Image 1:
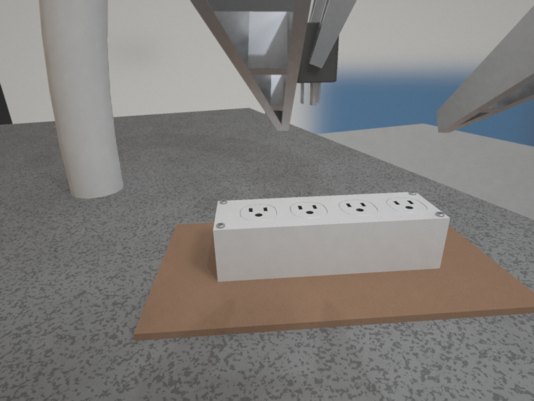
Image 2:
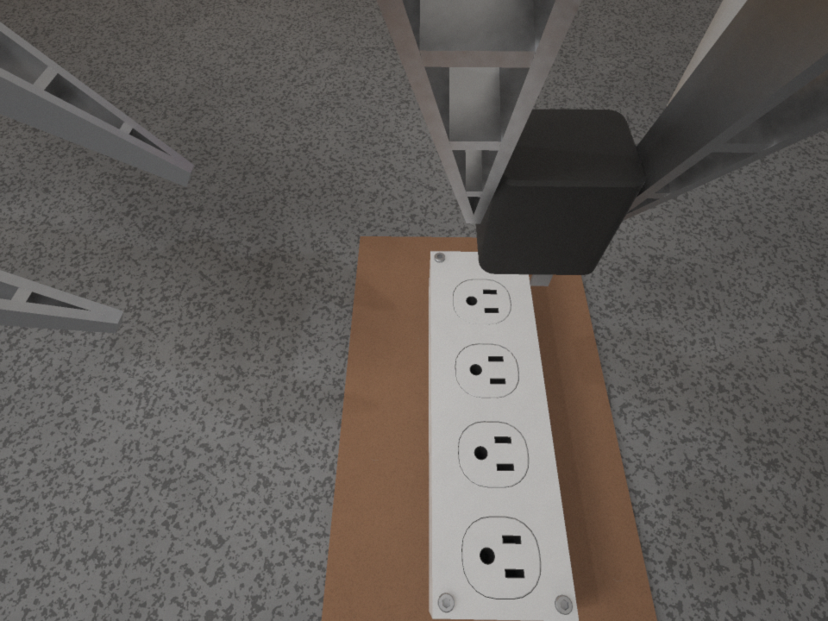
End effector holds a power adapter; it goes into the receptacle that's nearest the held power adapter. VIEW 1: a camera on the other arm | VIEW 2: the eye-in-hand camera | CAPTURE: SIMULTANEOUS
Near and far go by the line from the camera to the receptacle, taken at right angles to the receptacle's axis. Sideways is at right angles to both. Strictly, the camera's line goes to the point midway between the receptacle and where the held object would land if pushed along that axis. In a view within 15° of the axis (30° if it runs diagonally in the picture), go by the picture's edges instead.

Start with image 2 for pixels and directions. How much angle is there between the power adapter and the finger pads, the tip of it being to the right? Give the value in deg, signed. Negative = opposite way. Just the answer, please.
0

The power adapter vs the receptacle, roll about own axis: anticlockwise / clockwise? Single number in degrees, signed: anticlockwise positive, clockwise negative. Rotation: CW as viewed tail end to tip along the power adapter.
0

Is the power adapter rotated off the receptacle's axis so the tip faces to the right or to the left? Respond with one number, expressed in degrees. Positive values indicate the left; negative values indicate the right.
0

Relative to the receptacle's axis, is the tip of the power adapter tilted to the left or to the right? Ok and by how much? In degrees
0 degrees
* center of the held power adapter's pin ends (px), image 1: [311, 104]
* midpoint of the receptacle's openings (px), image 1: [308, 209]
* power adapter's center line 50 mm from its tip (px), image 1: [313, 30]
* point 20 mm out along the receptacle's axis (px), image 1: [309, 187]
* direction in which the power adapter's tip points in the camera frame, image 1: [0.02, 0.92, 0.38]
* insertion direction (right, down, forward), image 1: [0.02, 0.92, 0.38]
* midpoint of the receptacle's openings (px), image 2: [487, 369]
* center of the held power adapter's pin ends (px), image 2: [521, 270]
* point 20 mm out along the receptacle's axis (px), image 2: [492, 353]
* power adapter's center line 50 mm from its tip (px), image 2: [561, 154]
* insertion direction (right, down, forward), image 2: [0.00, 0.52, 0.86]
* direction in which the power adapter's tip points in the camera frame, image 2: [0.00, 0.52, 0.86]
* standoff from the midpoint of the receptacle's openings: 87 mm
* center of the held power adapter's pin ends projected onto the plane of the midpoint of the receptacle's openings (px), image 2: [487, 370]
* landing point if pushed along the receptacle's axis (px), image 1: [308, 209]
